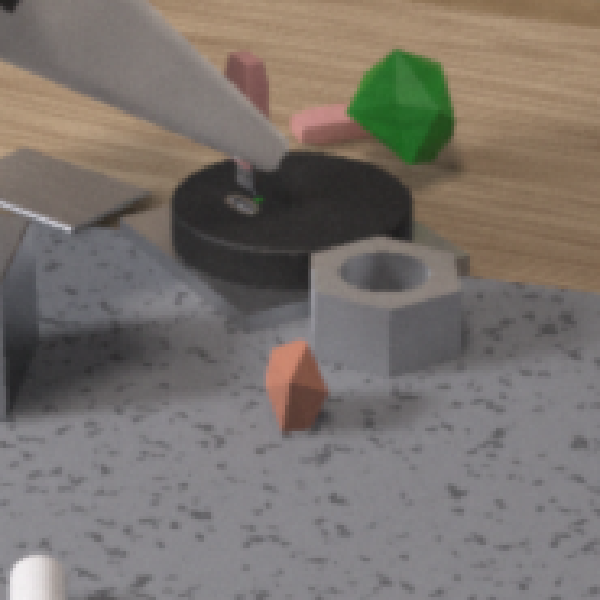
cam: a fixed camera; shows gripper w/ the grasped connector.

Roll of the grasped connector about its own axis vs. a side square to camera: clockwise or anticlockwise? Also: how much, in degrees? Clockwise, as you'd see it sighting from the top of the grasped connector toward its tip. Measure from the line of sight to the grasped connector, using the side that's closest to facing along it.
Unclear from this view: somewhere between 8° anticlockwise and 51° anticlockwise. I'd look again from closer, or from another side.
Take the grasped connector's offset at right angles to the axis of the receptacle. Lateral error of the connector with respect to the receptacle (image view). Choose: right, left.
Right
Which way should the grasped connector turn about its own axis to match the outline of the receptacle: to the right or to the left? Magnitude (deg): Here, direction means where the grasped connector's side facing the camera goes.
Unclear from this view: probably between 29° left and 15° right. A closer look or another angle would help.
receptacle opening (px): [242, 204]
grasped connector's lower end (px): [248, 186]
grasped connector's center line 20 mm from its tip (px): [246, 109]
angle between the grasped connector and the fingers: 49°
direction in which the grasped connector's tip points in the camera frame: [0.05, 0.93, 0.35]
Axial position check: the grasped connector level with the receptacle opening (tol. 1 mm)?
no
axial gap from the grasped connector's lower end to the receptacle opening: 4.8 mm
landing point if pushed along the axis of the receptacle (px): [248, 204]
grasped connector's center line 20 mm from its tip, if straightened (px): [246, 109]
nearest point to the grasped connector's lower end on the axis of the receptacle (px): [241, 186]
